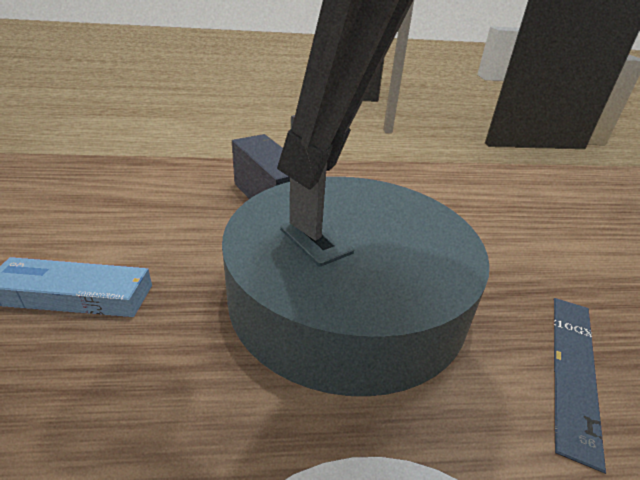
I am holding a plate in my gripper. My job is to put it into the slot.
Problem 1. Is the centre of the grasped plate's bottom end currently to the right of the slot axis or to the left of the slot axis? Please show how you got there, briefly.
Bottom at (305,230), slot at (316,236)
Gap along the axis ≈ 0.4 mm
Pushed straight in, it lands at (305,230)
Its miss has a component of 11.4 px to the left
Scale that way ≈ 2.23 px/mm
Offset = 11.4 / 2.23 = 5.1 mm
Answer: Left
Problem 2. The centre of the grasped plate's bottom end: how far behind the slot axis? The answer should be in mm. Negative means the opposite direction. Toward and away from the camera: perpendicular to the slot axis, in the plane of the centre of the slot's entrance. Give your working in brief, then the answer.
Bottom at (305,230), slot at (316,236)
Gap along the axis ≈ 0.4 mm
Pushed straight in, it lands at (305,230)
Its miss has a component of 4.9 px away from the viewer
Scale that way ≈ 1.27 px/mm
Offset = 4.9 / 1.27 = 3.9 mm
Answer: 3.9
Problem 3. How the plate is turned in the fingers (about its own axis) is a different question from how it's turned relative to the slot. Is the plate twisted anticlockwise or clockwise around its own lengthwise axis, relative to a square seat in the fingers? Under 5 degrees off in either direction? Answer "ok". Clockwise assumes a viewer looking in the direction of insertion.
Clockwise
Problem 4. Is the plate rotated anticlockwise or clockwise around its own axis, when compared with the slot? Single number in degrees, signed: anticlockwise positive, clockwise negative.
9
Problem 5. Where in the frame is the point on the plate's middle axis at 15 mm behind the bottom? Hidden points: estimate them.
(306,202)
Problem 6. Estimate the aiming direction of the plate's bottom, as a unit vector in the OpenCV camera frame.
[-0.06, 0.79, 0.61]
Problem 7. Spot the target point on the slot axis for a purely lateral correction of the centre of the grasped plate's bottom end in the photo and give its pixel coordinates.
(316,235)
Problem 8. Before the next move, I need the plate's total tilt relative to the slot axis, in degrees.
2
